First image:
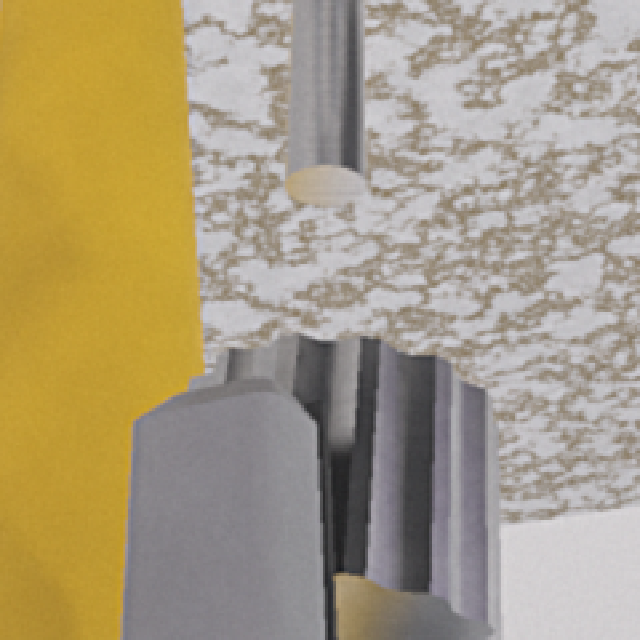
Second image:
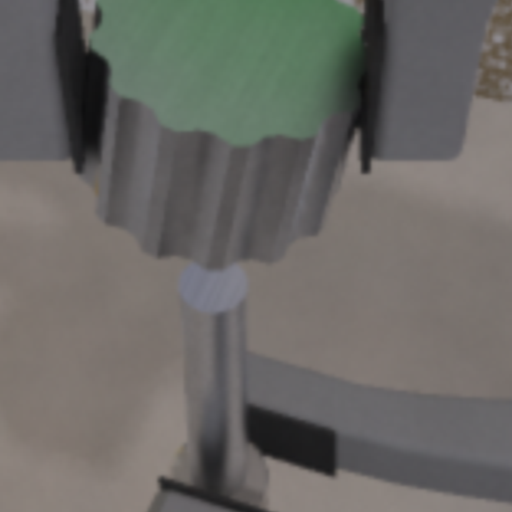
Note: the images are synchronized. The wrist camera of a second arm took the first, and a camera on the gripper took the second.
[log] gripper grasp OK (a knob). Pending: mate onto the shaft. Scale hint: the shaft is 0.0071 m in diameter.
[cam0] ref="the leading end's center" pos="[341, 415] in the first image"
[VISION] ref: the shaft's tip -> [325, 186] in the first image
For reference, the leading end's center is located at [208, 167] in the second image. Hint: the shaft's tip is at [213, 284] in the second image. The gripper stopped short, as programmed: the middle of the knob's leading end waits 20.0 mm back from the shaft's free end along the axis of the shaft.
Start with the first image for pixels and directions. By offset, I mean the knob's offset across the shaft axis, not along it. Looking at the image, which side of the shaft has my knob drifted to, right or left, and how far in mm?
Right, 1 mm
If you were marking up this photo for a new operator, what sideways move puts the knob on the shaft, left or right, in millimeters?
Left, 1 mm
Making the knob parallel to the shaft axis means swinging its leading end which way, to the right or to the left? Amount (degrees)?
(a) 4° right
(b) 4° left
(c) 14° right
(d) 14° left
b
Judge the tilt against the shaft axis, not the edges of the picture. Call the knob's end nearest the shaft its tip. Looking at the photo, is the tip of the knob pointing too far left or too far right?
It's pointing too far right.
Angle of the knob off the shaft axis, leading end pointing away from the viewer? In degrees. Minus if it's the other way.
7
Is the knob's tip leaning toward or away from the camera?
It's leaning away from the camera.
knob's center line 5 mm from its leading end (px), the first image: [336, 479]
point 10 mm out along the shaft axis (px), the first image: [324, 294]
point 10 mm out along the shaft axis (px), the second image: [211, 223]
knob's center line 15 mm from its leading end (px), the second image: [231, 47]
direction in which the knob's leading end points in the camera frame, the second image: [-0.13, 0.62, 0.77]
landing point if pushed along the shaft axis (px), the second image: [212, 296]
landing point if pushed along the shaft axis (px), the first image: [342, 183]
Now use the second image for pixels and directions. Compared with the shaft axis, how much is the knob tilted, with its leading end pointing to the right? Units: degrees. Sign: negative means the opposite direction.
-8
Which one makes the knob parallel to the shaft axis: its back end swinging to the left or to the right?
left
